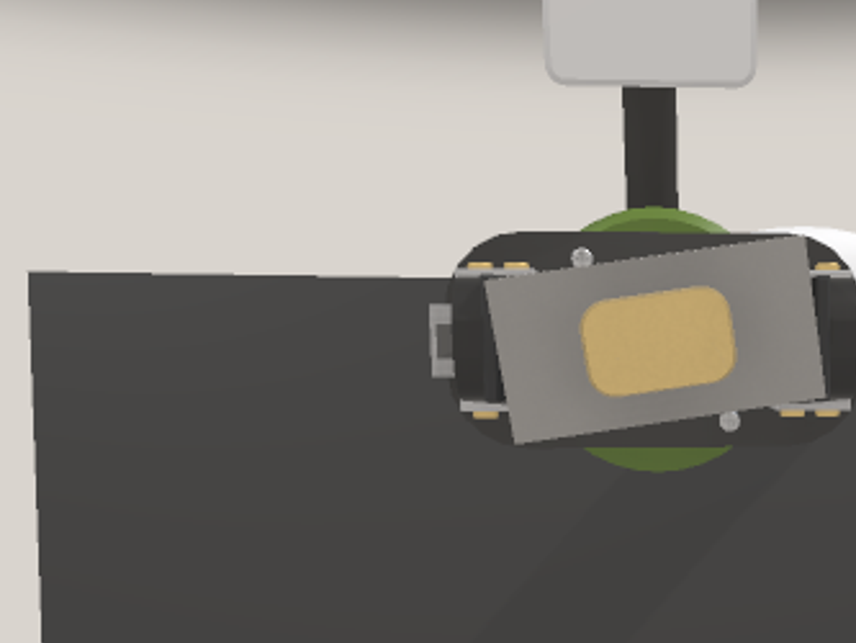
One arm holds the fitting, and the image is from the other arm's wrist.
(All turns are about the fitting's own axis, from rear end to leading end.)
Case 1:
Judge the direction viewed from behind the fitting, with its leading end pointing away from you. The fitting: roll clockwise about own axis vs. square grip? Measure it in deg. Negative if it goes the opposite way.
8
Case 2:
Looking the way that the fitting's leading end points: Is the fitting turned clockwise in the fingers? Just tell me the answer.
yes
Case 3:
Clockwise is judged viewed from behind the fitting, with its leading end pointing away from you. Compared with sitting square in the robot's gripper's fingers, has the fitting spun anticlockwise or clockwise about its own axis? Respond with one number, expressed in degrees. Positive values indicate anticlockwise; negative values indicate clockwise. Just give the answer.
-8
